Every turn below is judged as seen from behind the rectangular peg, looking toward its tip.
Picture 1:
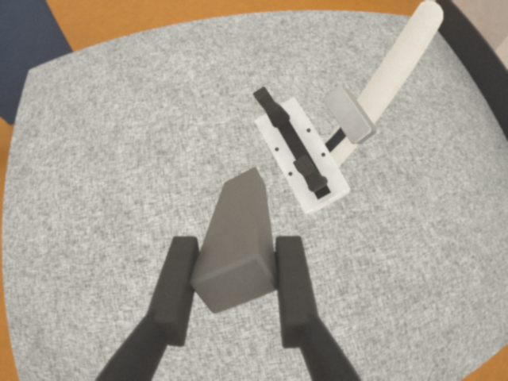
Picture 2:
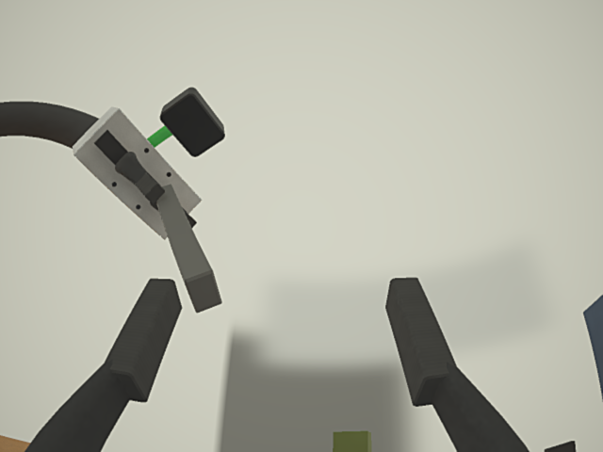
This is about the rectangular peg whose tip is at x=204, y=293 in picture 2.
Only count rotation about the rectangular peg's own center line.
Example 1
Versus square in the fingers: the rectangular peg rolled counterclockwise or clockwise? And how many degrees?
Counterclockwise, 27.1°
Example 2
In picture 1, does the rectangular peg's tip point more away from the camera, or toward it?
Away
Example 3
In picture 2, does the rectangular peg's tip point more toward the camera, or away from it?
Toward
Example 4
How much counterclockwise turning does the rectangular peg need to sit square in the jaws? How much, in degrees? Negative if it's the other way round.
-27.1
